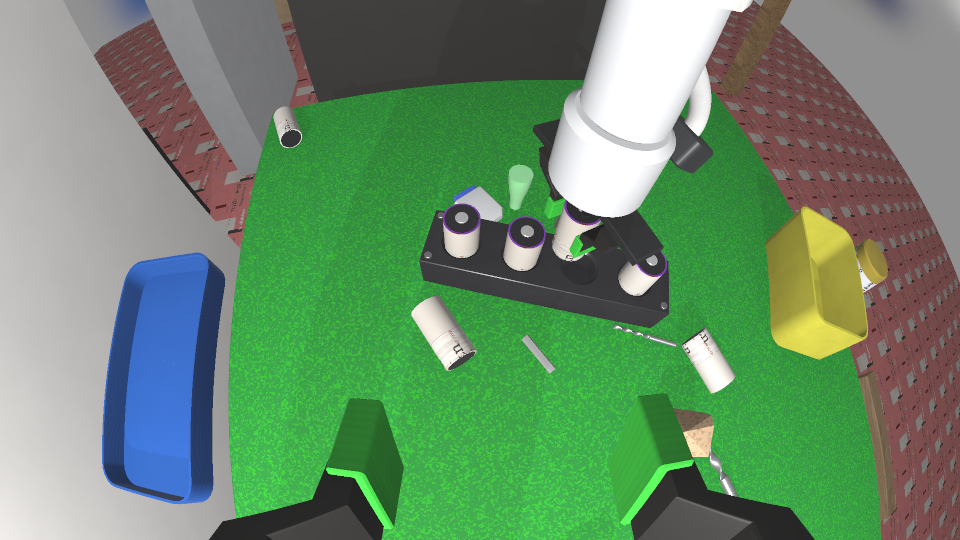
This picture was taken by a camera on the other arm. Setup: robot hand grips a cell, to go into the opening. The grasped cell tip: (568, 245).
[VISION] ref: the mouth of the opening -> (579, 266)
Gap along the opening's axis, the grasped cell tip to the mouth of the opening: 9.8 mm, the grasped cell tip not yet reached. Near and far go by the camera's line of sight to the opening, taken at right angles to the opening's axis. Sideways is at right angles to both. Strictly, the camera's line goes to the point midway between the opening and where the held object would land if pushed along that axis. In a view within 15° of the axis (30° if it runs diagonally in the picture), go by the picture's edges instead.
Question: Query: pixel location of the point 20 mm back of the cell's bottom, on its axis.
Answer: (574, 232)
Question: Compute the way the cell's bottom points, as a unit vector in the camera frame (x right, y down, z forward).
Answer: [0.01, 0.43, 0.90]
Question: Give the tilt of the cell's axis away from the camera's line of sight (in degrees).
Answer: 31.5
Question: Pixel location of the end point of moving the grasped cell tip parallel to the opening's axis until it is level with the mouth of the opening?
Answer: (565, 252)
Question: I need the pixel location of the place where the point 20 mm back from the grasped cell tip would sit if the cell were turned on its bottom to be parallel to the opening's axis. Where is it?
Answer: (575, 231)
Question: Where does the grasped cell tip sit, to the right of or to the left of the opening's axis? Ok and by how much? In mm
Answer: 14.5 mm left
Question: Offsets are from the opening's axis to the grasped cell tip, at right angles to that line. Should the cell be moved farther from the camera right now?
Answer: No
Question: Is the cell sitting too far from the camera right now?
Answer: Yes
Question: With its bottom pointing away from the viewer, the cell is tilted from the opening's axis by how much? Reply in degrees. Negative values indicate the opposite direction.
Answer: 2.5
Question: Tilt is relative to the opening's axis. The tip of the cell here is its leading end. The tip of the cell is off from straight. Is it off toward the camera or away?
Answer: away
